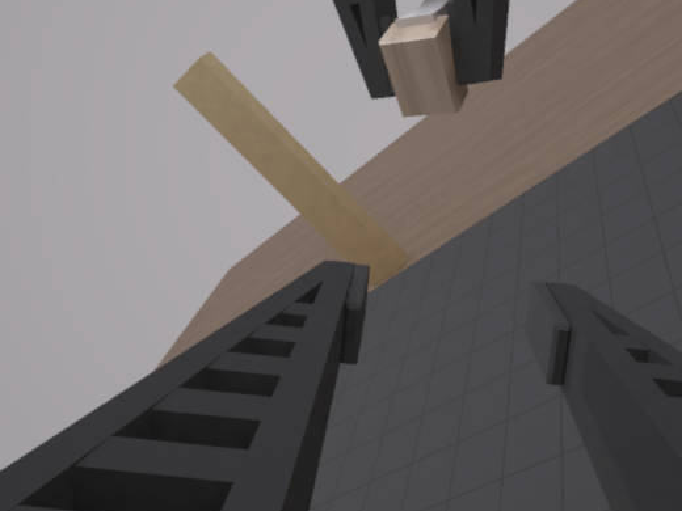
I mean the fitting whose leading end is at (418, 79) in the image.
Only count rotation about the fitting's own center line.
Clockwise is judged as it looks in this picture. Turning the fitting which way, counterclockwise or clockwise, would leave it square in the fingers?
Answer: Counterclockwise
